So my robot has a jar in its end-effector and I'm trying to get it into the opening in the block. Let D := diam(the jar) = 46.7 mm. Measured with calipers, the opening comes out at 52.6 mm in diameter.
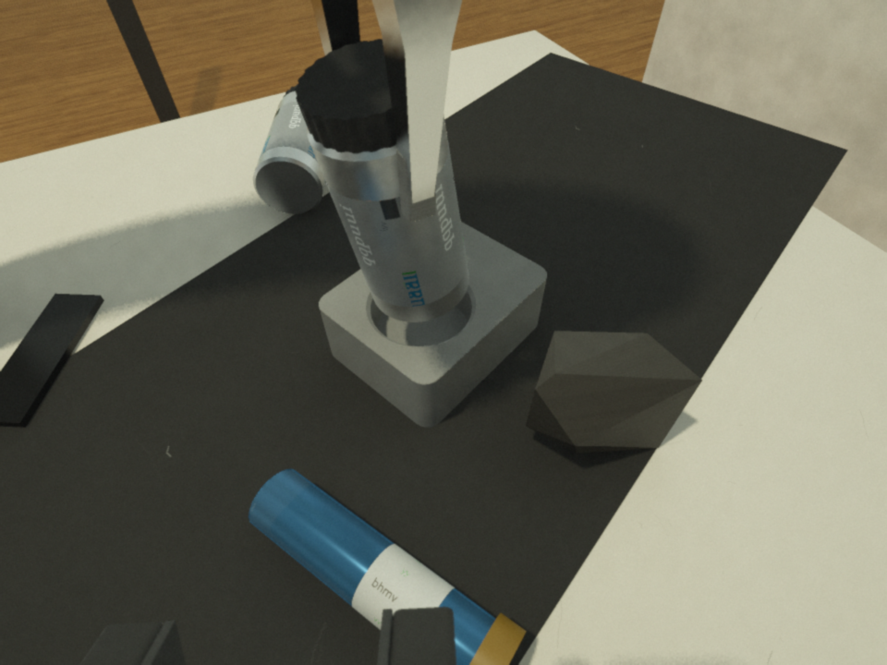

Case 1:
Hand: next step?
Tilt the jar's tail end 8° right and 5° away from the camera, pivoting on its lower end. Move the jar 7 mm away from the camera. Then slide it straight in.
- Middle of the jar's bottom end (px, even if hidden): (420, 284)
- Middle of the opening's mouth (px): (421, 303)
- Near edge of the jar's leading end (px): (423, 320)
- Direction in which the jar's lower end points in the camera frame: [0.14, 0.56, 0.82]
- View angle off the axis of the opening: 42°
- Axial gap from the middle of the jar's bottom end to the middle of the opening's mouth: 21 mm
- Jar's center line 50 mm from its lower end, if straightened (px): (415, 197)
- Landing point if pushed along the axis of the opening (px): (422, 314)
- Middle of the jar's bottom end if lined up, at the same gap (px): (419, 273)
